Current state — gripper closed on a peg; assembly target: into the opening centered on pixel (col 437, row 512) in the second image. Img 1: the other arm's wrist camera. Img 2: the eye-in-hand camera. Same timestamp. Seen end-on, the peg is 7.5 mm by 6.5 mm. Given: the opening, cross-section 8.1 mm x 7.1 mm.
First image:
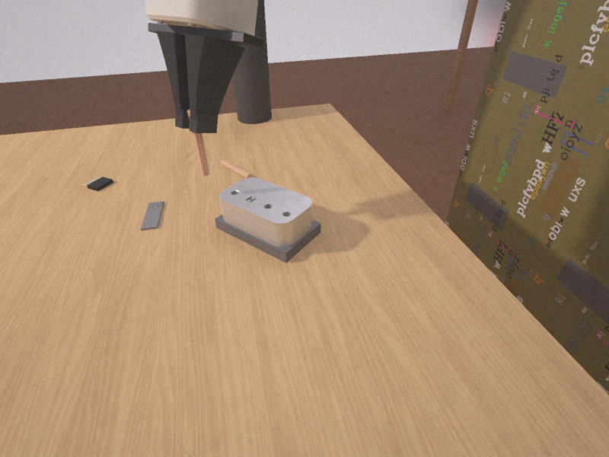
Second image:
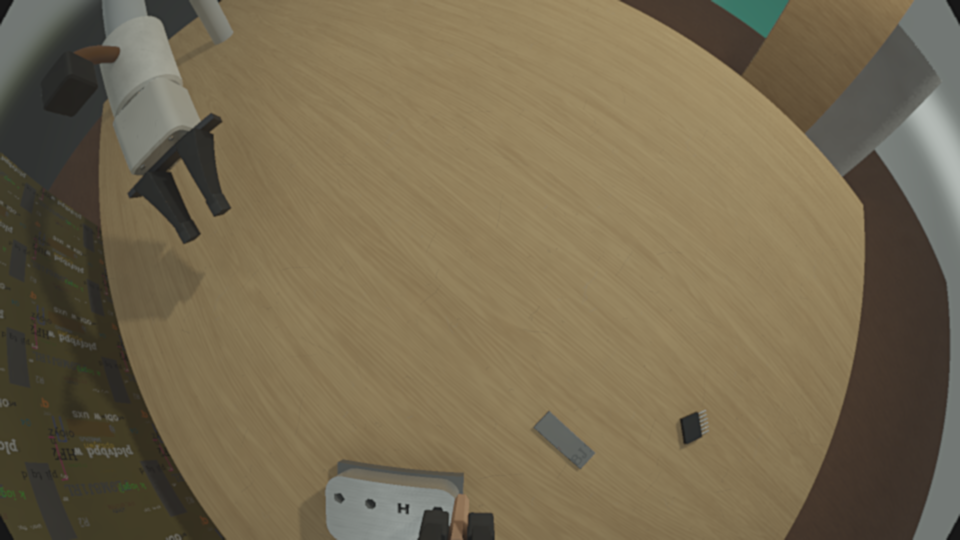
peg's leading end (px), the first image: [205, 174]
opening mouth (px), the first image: [234, 192]
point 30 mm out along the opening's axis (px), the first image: [229, 162]
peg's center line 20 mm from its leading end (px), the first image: [201, 153]
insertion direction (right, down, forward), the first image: [0.02, 0.80, 0.60]
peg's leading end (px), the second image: [461, 499]
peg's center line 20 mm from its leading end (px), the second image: [460, 512]
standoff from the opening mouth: 21.5 mm
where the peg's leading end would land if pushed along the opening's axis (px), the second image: [463, 488]
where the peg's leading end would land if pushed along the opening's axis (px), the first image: [209, 195]

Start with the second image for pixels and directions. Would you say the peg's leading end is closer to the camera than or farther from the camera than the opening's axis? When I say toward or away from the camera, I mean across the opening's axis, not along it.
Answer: closer

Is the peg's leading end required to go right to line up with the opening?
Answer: no

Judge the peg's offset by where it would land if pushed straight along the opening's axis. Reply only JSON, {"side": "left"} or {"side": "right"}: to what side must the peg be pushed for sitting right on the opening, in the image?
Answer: {"side": "left"}
